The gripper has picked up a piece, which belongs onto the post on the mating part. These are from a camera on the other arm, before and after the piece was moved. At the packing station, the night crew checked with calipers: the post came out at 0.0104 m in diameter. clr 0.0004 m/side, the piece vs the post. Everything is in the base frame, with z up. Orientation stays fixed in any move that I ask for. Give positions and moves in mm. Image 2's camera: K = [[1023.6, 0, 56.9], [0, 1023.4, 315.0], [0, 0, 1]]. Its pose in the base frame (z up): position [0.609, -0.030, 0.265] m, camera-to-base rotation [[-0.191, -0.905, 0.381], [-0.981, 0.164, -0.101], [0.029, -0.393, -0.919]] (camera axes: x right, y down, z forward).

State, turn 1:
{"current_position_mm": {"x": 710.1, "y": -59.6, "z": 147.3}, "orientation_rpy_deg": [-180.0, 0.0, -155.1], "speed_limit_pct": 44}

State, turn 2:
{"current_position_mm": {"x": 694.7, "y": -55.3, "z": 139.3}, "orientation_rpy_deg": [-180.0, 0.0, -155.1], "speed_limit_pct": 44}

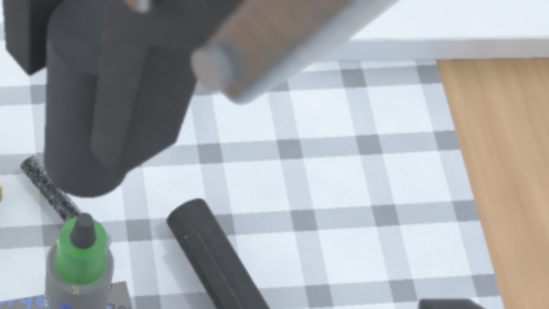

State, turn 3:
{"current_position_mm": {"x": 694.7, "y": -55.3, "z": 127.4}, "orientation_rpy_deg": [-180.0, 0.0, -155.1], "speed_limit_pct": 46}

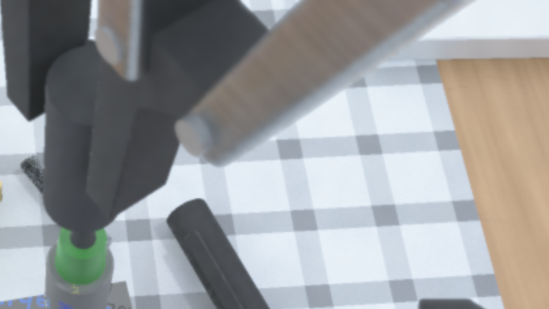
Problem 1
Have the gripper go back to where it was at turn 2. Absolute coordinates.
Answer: {"x": 694.7, "y": -55.3, "z": 139.3}
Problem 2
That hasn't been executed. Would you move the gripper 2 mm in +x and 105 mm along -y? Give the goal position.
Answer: {"x": 696.7, "y": -160.3, "z": 127.4}
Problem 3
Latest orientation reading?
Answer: [-180.0, 0.0, -155.1]
